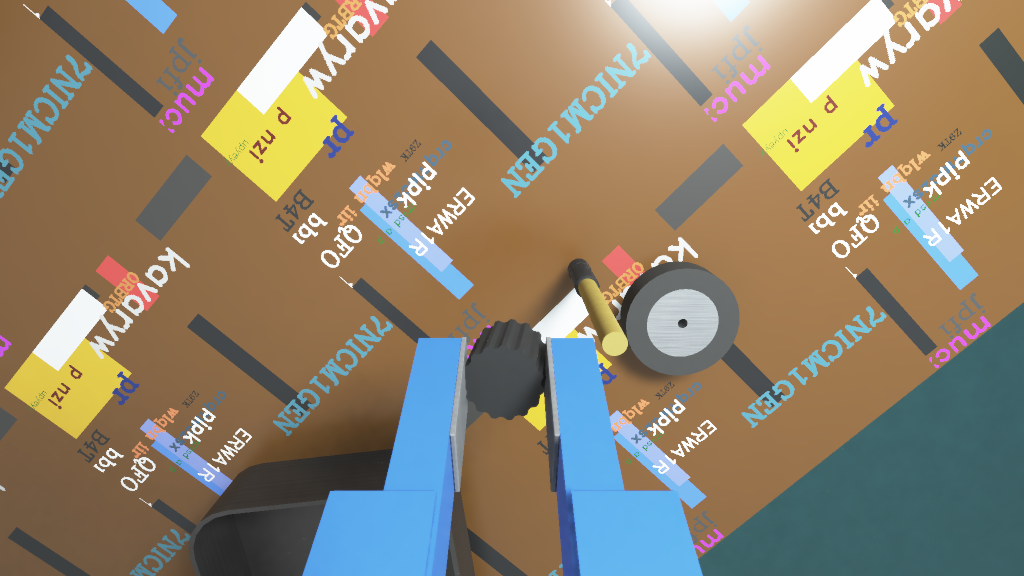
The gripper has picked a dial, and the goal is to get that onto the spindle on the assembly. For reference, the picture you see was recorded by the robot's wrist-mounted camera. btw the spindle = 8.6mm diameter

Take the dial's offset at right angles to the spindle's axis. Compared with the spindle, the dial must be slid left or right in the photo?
Right

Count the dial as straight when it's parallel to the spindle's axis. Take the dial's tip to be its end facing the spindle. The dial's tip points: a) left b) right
b

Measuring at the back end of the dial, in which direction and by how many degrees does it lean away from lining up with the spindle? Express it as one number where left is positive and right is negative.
+8°
